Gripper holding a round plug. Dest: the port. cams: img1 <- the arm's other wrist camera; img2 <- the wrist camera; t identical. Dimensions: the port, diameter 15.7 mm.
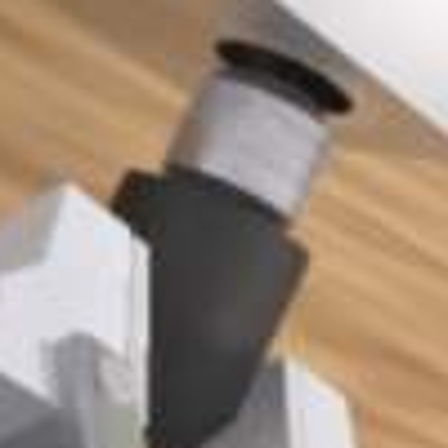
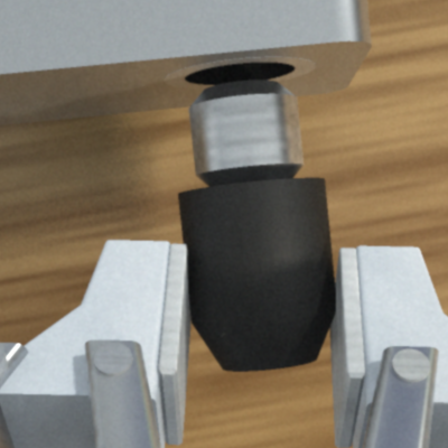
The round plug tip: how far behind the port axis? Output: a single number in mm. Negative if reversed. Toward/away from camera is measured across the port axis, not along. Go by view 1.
0
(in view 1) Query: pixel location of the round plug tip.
[275, 94]
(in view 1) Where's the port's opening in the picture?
[283, 77]
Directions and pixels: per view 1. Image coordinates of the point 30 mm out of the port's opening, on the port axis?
[159, 340]
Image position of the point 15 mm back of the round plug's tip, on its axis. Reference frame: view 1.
[213, 225]
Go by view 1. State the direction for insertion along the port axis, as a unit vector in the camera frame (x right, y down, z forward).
[0.42, -0.90, 0.07]
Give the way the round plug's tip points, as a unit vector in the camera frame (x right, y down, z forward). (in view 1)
[0.42, -0.90, 0.06]
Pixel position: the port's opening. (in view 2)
[240, 73]
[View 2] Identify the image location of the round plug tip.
[241, 87]
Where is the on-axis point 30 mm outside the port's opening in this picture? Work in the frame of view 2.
[261, 285]
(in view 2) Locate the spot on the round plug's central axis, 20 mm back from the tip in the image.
[255, 229]
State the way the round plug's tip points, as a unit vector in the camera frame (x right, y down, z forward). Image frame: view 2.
[-0.10, -0.99, -0.04]
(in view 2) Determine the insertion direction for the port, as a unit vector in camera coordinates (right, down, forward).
[-0.10, -0.99, -0.04]
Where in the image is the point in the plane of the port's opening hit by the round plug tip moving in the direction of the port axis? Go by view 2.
[239, 73]
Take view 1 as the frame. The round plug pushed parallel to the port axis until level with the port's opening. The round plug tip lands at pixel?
[283, 77]
